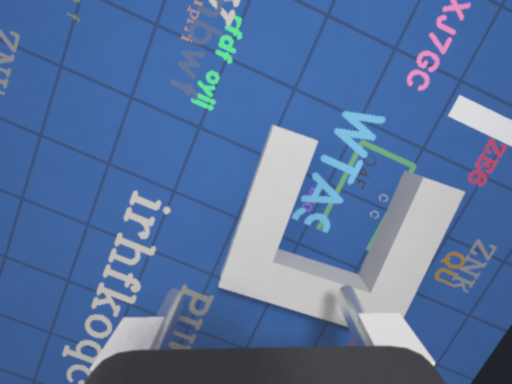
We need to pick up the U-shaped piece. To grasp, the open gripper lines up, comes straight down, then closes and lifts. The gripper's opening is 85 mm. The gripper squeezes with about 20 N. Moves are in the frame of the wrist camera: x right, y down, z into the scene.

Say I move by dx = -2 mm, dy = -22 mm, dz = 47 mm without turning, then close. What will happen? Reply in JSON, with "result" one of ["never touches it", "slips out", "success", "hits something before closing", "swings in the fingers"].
{"result": "success"}

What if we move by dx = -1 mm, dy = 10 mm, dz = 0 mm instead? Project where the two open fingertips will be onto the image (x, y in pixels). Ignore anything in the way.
(180, 317) and (336, 314)

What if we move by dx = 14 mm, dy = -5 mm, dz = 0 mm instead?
(209, 291) and (364, 288)
